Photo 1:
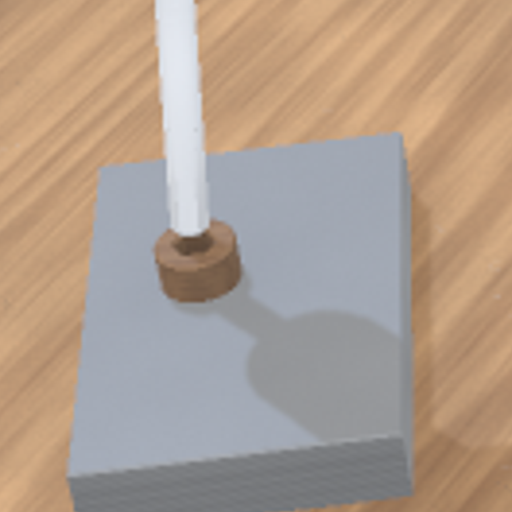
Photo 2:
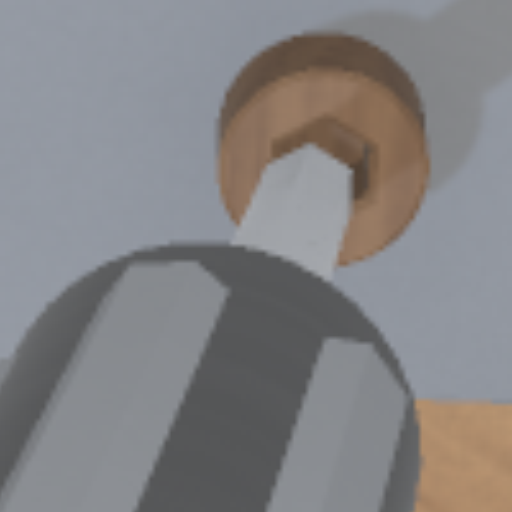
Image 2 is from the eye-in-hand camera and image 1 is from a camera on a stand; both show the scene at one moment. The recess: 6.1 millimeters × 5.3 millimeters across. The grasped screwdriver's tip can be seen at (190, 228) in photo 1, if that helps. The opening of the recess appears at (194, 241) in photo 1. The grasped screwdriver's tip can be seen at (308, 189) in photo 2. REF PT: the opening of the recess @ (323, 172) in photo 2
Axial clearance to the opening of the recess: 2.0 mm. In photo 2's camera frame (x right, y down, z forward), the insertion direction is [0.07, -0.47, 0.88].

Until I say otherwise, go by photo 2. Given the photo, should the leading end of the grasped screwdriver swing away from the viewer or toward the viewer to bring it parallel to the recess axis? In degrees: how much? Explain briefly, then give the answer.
If it were straight, the grasped screwdriver would be seen about 21° from end-on
It's seen about 16° from end-on
Its tail end leans 21 - 16 = 5° toward the viewer, so its leading end points away from the viewer
So: Toward, 5 degrees
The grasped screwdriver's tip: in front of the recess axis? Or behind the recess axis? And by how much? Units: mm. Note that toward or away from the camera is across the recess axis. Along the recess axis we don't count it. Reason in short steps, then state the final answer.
Photo 2: leading end at (308, 189), recess at (323, 172)
Photo 1: leading end at (190, 228), recess at (194, 241)
Let g be the gap along the axis, d the offset away from photo 2's camera, and s the offset to the right in photo 2
s ≈ -0.9 mm
In photo 2 it looks 0.9 mm out along the axis: 0.35 g + 0.94 d + 0.01 s = 0.9
In photo 1 it looks 2.1 mm out along the axis: 0.8 g + 0.03 d - 0.6 s = 2.1
Solving: g = 1.9 mm, d = 0.2 mm
So: Behind, 0.2 mm
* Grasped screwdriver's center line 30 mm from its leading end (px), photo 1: (178, 52)
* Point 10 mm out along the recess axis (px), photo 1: (183, 189)
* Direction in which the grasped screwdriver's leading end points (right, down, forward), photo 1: [-0.05, 0.90, 0.43]
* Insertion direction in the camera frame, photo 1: [0.02, 0.84, 0.55]
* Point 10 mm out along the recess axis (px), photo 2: (326, 235)
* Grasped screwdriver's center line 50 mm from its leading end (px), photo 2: (196, 472)
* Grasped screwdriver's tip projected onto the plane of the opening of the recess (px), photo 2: (308, 177)
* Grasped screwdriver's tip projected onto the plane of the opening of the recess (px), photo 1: (192, 238)
